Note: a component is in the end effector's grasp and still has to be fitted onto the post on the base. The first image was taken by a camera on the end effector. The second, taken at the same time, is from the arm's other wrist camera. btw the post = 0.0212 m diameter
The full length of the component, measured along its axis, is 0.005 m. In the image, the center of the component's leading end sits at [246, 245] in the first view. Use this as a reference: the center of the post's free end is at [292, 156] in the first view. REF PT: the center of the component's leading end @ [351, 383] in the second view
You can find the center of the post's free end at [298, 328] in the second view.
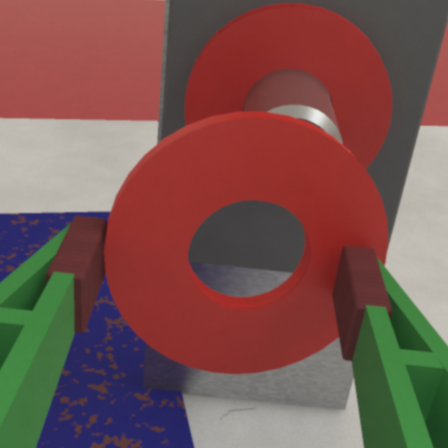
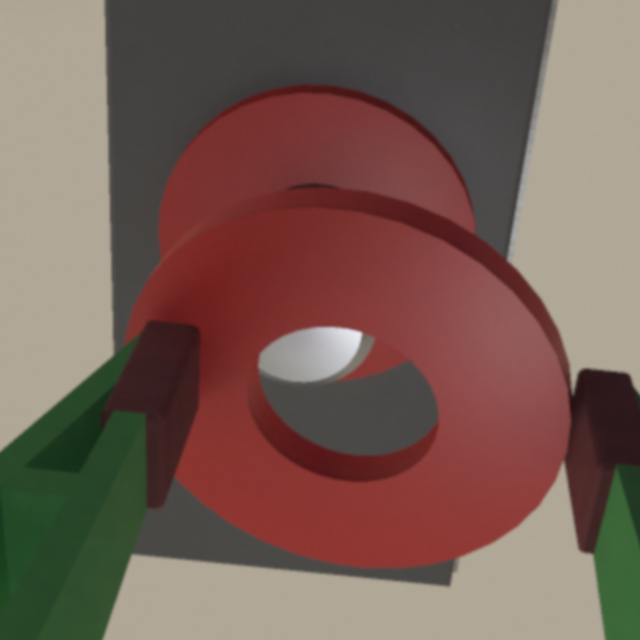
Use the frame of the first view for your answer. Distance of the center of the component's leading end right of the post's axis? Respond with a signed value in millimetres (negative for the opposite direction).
-10

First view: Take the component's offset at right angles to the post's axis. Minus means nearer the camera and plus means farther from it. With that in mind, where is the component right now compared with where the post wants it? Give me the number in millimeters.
+6 mm

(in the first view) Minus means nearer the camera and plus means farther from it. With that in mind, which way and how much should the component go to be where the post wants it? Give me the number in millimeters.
-6 mm

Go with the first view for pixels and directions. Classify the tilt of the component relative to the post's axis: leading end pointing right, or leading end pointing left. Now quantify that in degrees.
left, 9°

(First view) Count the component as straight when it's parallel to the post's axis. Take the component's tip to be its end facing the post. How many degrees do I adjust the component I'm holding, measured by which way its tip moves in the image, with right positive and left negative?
9°

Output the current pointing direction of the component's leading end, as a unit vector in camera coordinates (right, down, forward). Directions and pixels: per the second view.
[0.17, -0.55, 0.82]

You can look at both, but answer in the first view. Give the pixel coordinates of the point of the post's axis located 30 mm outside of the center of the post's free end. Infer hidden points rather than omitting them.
[300, 230]

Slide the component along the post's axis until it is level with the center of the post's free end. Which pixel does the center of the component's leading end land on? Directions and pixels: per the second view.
[364, 285]

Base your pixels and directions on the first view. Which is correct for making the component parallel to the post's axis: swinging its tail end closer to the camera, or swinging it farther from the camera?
farther

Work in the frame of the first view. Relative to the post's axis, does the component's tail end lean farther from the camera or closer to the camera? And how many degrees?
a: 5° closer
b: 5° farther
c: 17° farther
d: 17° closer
a

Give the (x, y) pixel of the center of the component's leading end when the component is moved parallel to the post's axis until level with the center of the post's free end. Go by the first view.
[248, 185]
